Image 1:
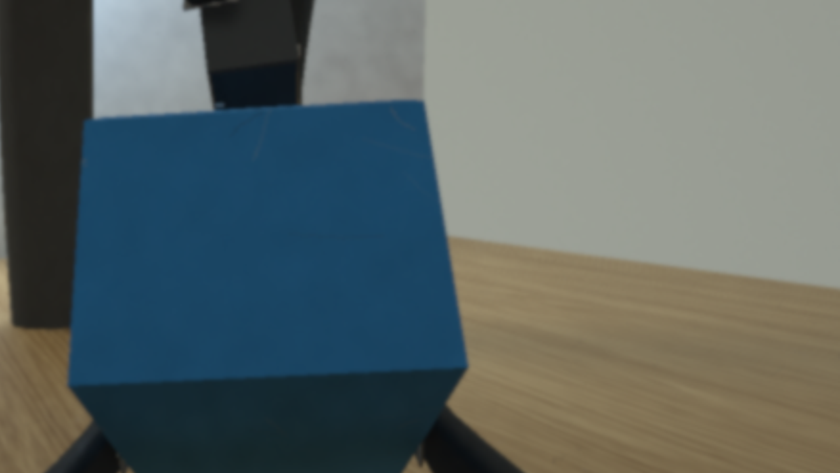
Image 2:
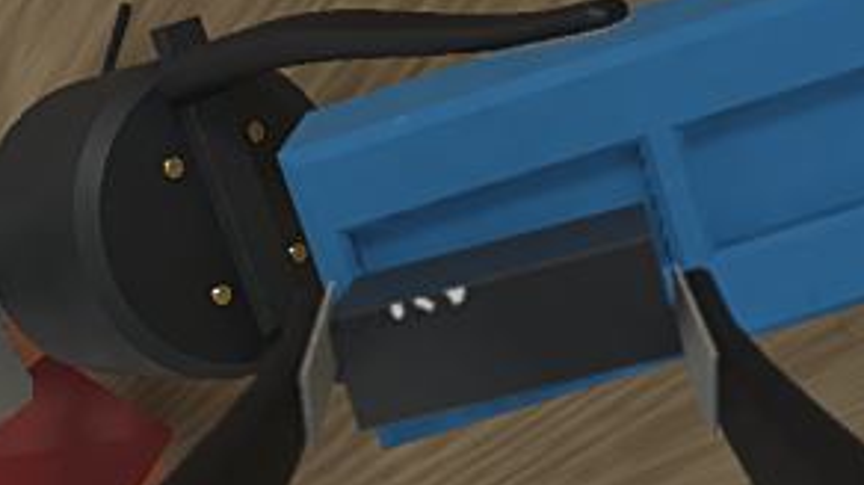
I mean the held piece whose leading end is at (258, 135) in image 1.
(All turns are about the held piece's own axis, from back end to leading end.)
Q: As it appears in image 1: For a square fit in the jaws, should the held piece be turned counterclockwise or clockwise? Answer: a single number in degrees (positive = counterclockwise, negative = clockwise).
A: +13

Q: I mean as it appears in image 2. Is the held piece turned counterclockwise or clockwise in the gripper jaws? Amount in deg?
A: counterclockwise, 13 deg

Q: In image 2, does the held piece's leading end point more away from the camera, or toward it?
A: away

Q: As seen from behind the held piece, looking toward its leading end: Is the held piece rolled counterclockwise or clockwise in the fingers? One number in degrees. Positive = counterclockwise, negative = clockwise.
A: +13
